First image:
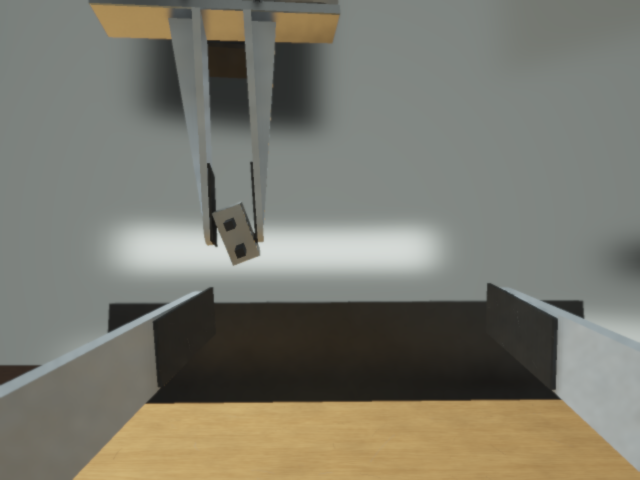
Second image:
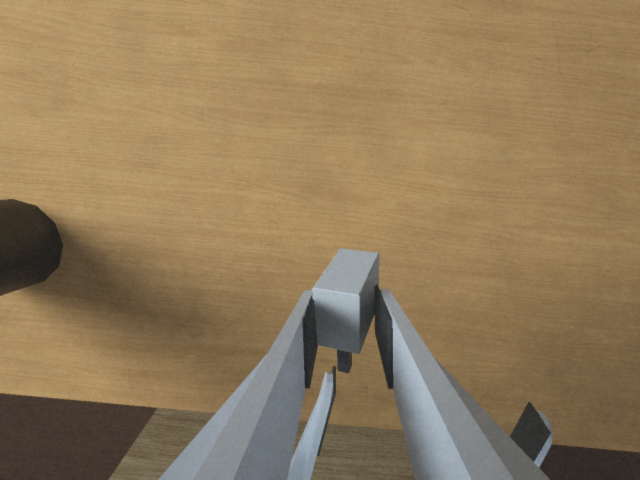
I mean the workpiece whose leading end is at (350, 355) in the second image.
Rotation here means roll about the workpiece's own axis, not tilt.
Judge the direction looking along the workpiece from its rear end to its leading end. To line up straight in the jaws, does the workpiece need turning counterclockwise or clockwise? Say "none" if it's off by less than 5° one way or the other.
counterclockwise
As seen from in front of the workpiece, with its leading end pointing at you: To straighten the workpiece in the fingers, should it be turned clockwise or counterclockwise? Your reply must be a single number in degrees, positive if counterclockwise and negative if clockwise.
-17
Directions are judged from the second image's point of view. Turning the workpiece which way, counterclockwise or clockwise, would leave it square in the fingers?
counterclockwise
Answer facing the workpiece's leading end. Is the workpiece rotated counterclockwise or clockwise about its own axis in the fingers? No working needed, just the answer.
counterclockwise
